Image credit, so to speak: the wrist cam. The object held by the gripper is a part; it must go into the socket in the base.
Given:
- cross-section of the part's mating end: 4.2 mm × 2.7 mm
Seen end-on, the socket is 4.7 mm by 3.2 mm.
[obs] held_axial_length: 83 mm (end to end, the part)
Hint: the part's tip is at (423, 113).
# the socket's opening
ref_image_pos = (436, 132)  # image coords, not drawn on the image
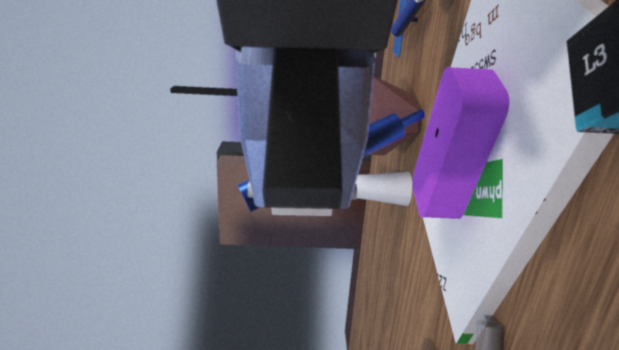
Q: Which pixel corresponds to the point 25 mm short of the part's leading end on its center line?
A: (372, 137)
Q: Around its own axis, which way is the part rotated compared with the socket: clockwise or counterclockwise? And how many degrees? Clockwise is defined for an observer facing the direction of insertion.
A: Can't tell exactly from this view: probably between 20° clockwise and 26° counterclockwise. A closer look or another angle would help.
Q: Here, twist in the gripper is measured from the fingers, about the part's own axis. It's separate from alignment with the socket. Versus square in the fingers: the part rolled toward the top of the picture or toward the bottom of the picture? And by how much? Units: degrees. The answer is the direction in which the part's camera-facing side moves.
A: Can't tell exactly from this view: probably between 26° up and 21° down. I'd look again from closer, or from another side.
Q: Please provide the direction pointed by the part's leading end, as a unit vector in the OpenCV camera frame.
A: [0.89, -0.43, 0.19]
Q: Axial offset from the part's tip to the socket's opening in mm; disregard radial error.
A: 12.8 mm
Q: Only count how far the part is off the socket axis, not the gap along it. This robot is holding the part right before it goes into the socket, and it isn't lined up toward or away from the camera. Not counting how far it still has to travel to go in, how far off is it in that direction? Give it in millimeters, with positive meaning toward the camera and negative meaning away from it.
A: +18.4 mm
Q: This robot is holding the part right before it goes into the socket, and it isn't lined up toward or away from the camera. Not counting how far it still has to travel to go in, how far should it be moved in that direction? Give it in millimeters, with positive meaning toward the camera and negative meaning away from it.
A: -18.4 mm
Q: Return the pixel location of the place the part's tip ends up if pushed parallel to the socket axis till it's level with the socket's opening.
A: (452, 114)
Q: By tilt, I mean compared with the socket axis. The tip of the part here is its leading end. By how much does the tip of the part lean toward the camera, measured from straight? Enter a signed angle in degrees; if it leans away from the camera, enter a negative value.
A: -14°
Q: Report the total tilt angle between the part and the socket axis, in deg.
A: 29
